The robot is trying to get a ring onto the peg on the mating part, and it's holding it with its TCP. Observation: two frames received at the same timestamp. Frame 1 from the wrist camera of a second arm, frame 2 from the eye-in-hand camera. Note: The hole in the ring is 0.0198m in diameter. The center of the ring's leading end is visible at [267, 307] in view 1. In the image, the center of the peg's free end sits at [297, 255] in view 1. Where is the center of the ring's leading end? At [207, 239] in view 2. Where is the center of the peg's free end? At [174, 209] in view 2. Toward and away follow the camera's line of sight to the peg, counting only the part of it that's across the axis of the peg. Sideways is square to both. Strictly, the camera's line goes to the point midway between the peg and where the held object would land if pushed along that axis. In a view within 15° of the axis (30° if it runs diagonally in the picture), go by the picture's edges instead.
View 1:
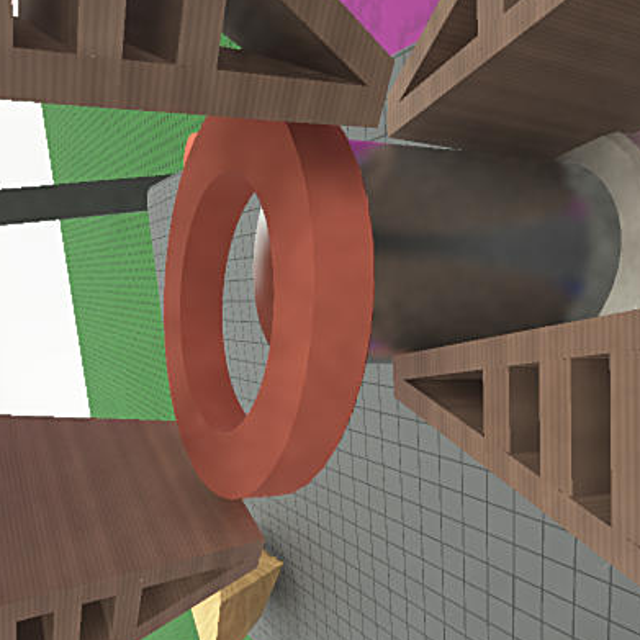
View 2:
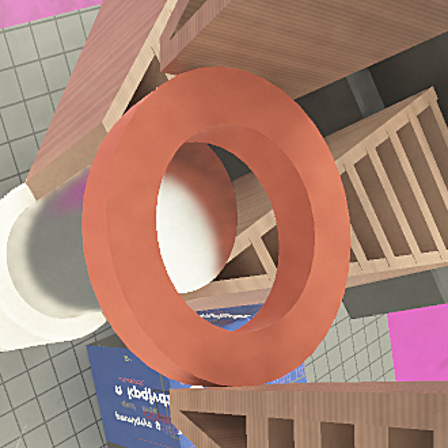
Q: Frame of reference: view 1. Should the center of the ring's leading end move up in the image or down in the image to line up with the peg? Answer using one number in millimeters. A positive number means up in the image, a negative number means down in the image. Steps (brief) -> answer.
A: Leading end at [267, 307], peg at [297, 255]
Gap along the axis ≈ 2.6 mm
Pushed straight on, it lands at [297, 308]
Its miss has a component of 52.4 px down in the image
Scale that way ≈ 12.71 px/mm
Offset = 52.4 / 12.71 = 4.1 mm
Answer: 4.1
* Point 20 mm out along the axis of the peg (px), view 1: [47, 245]
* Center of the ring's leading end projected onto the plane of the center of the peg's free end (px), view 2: [189, 245]
